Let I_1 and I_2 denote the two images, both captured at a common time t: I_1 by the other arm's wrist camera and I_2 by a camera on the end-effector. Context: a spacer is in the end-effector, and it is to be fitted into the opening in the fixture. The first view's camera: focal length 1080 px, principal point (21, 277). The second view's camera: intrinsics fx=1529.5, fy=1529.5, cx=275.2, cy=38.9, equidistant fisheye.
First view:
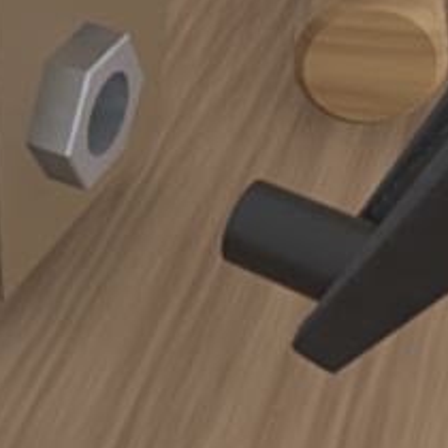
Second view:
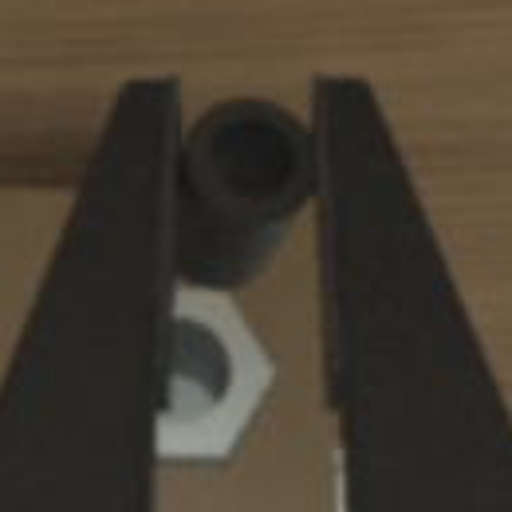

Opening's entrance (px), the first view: (108, 114)
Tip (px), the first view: (244, 220)
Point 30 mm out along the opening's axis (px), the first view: (318, 180)
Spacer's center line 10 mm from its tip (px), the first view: (313, 250)
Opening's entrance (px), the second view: (175, 369)
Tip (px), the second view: (215, 233)
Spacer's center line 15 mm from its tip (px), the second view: (244, 174)
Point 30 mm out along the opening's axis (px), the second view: (184, 278)
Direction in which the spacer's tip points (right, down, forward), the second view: [-0.20, 0.46, 0.86]
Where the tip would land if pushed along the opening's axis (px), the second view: (205, 305)
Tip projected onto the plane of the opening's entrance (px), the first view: (96, 170)
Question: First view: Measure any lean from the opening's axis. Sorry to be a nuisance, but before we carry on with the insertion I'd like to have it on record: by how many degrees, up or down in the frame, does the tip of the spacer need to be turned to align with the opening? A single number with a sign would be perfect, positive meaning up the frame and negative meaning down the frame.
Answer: -4°
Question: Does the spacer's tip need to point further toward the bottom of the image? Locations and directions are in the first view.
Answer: Yes
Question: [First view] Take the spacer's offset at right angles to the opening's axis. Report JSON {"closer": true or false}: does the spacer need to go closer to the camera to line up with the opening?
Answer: {"closer": true}
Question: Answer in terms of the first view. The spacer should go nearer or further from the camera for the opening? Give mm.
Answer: Nearer, 2 mm.
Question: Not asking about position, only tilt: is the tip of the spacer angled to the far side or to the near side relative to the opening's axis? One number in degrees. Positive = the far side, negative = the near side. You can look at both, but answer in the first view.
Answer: 6
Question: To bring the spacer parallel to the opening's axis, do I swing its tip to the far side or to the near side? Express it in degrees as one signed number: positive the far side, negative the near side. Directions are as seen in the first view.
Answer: -6
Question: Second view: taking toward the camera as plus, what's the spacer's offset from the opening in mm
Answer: -8 mm
